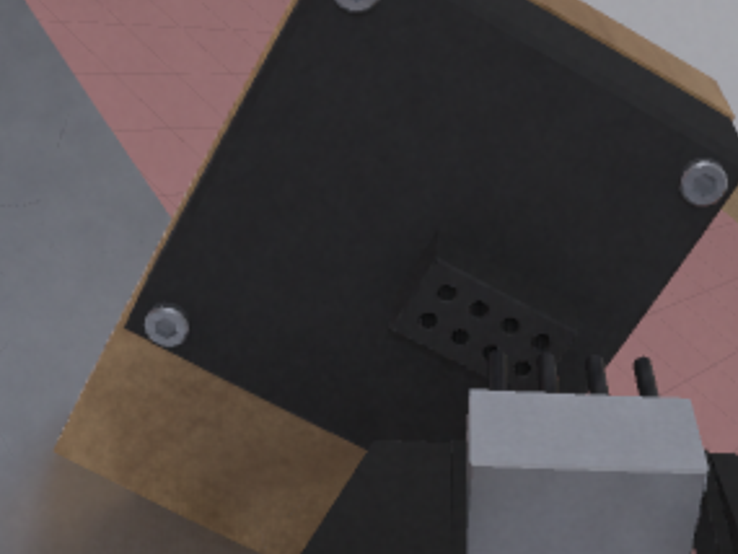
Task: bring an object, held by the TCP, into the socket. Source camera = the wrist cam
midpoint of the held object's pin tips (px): (567, 382)
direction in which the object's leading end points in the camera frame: [0.03, -0.39, 0.92]
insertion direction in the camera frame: [0.03, -0.39, 0.92]
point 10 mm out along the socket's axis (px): (485, 369)
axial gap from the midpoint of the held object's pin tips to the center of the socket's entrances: 41.9 mm
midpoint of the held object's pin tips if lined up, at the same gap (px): (488, 515)
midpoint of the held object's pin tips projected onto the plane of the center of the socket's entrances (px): (546, 217)
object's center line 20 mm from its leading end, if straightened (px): (581, 495)
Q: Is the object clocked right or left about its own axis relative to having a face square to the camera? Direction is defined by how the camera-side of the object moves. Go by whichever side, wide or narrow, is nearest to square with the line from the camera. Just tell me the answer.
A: right
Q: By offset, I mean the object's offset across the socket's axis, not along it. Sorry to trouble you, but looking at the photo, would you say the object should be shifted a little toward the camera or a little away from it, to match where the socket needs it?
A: away
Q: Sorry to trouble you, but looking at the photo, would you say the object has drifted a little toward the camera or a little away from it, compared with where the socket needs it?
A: toward
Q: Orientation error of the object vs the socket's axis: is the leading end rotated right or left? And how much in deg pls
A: 0 deg
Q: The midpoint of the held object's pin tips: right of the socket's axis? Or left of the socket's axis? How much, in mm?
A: right, 9.5 mm
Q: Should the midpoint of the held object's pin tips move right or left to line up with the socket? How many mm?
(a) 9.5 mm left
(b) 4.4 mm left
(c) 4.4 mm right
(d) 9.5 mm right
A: a
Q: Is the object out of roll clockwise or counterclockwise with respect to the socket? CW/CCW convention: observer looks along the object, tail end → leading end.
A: counterclockwise
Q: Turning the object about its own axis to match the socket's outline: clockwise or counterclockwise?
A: clockwise
